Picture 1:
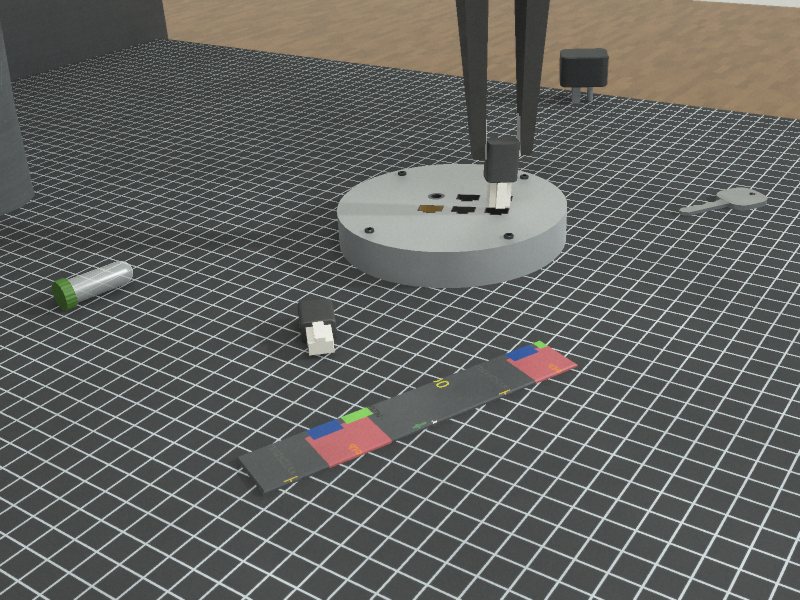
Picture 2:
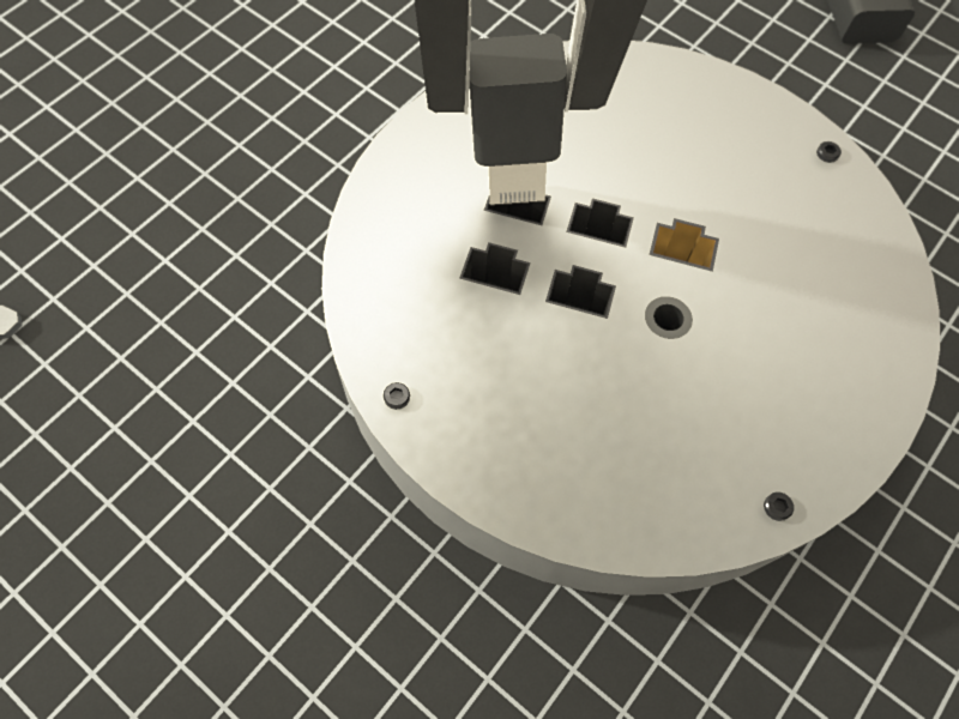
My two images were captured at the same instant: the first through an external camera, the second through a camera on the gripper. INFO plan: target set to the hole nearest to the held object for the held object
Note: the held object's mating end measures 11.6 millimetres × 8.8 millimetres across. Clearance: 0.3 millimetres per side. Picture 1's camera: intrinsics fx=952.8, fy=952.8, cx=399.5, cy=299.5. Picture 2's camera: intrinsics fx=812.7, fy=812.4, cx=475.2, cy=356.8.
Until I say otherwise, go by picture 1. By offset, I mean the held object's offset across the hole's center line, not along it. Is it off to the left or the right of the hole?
right

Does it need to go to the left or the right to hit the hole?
left

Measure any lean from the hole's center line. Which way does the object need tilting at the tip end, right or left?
Right

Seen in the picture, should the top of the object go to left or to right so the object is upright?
left

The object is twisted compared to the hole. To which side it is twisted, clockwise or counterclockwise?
Counterclockwise

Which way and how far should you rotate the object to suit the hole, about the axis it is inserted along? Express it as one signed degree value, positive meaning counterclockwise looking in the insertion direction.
-20°
